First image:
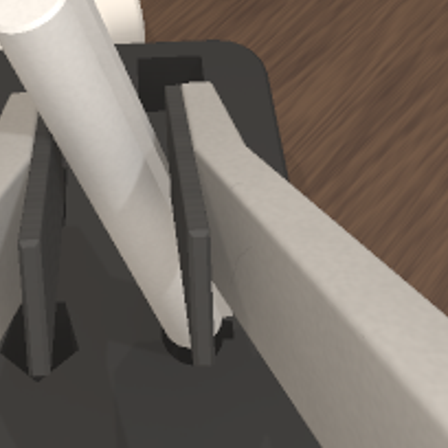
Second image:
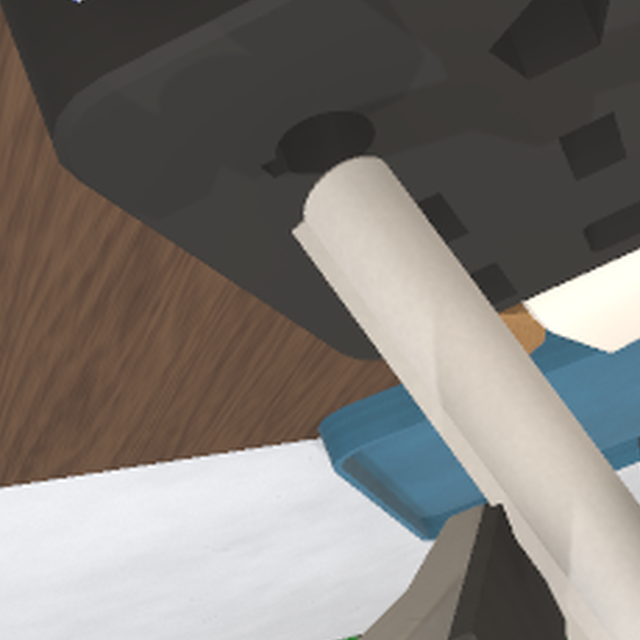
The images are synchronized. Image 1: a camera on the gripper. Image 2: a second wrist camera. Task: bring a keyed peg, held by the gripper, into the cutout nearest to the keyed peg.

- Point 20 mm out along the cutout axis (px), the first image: [193, 272]
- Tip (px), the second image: [344, 190]
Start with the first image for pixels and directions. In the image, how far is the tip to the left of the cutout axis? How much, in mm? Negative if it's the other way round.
0.0
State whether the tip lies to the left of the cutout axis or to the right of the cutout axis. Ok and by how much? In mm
0.0 mm
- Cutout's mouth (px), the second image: [326, 143]
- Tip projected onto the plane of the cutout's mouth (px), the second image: [325, 144]
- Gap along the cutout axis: 5.4 mm
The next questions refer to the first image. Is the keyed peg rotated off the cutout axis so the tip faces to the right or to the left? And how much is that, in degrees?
14.4° right
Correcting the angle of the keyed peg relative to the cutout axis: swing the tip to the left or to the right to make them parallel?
Left
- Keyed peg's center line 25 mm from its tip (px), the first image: [152, 239]
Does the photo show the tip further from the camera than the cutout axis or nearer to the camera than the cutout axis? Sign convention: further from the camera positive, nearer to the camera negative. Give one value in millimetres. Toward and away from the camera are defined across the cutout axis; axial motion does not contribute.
0.1
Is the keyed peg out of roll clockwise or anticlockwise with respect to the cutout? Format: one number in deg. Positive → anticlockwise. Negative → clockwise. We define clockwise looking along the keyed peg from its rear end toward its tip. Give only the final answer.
1.2
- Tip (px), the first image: [192, 316]
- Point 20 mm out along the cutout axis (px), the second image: [394, 318]
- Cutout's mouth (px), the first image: [192, 331]
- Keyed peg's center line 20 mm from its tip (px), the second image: [455, 341]
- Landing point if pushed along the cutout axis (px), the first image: [192, 331]
